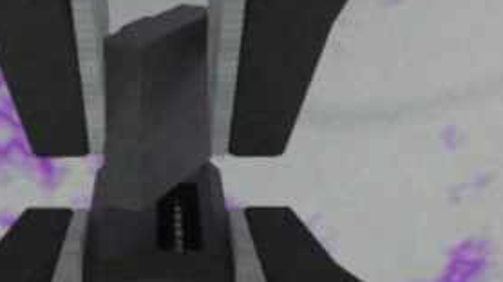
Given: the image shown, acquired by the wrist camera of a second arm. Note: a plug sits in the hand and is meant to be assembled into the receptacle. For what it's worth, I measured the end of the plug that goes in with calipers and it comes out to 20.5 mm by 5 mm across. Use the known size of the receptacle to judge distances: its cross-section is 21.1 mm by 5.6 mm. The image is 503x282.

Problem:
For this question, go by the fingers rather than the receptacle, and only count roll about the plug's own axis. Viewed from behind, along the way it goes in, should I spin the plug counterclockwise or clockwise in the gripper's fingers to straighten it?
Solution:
counterclockwise

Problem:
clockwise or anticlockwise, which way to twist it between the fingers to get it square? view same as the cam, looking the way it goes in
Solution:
anticlockwise

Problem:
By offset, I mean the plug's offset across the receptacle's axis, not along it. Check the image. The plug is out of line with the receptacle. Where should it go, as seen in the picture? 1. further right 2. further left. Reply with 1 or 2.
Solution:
1

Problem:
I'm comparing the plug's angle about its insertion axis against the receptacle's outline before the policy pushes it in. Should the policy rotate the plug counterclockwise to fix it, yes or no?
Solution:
Yes.
